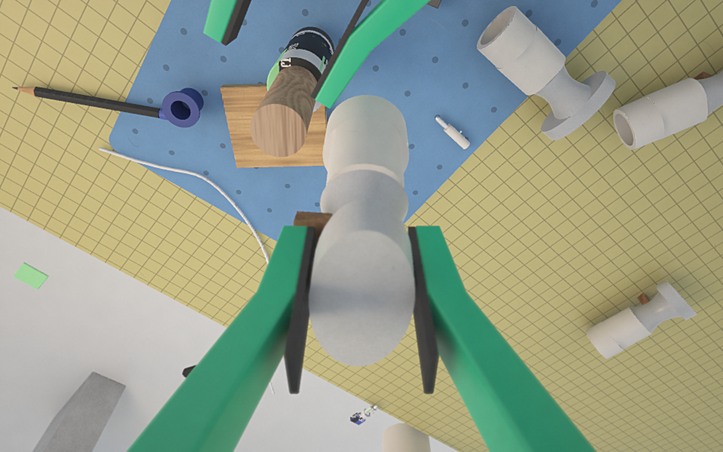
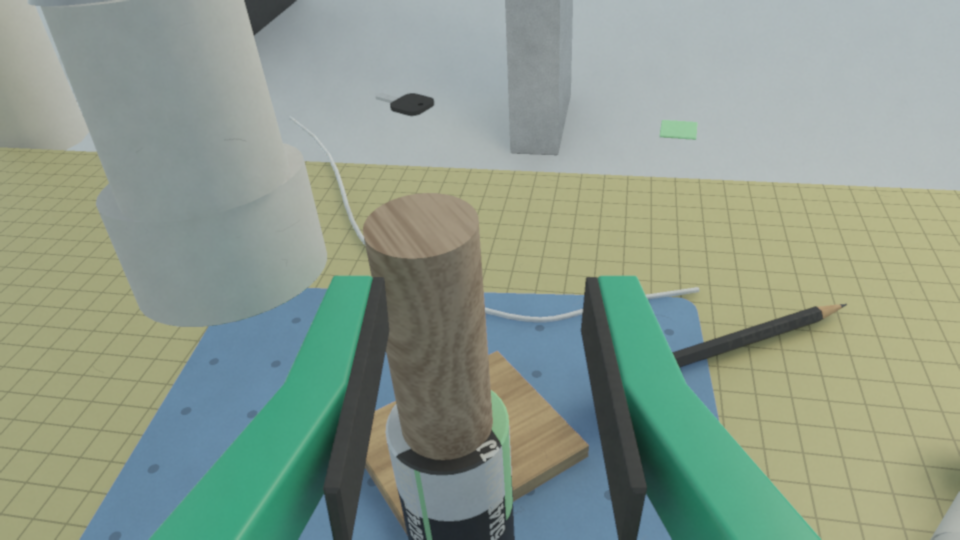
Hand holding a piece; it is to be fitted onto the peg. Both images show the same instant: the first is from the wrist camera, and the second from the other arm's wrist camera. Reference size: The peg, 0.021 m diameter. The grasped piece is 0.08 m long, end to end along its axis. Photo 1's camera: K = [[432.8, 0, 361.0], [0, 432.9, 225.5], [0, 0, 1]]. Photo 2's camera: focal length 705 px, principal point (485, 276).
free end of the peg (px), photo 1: (278, 131)
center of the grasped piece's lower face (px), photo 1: (366, 132)
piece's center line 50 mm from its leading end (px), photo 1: (363, 221)
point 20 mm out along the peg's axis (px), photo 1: (268, 154)
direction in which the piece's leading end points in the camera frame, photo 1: [0.02, -0.66, 0.75]
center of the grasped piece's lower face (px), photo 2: (235, 274)
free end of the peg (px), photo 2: (420, 223)
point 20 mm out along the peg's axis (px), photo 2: (407, 121)
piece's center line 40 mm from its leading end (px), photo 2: (148, 9)
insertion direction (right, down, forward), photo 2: [0.05, 0.78, 0.62]
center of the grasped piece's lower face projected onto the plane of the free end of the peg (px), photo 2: (242, 294)
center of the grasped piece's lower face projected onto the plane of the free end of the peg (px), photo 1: (366, 128)
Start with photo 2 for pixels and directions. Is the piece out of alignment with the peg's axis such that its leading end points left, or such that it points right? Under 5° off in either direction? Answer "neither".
neither
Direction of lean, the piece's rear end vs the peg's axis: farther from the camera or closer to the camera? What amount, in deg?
farther, 8°
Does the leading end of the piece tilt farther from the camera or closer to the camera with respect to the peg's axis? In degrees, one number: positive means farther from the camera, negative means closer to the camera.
-8
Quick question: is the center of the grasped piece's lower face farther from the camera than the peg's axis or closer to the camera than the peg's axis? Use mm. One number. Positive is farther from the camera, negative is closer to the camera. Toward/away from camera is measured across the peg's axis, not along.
-9
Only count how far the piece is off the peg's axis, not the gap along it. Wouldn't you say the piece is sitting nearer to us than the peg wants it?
Yes
